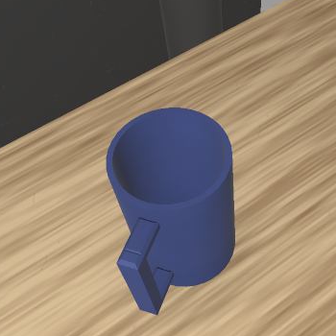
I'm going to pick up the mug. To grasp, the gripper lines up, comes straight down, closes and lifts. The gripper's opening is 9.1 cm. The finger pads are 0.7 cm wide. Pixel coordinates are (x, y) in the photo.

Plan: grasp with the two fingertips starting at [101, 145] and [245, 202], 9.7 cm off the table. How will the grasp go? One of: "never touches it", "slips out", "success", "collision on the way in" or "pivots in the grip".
success
